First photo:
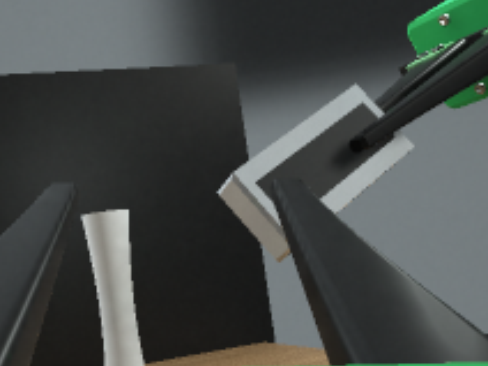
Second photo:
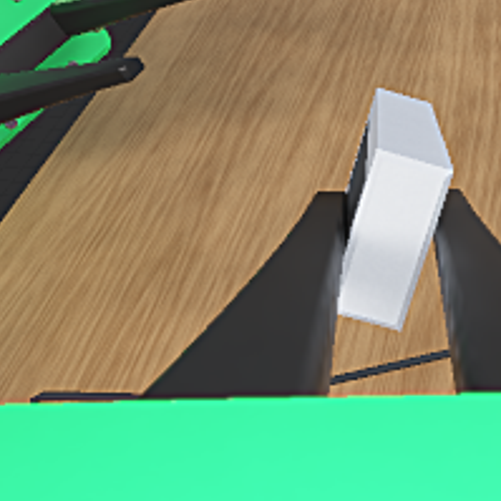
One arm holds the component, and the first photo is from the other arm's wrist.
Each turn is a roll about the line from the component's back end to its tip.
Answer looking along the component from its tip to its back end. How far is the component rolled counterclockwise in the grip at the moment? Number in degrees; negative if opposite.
17.9
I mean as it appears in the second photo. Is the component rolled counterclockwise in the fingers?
no
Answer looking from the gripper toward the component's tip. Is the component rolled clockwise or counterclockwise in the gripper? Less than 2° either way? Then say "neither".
clockwise
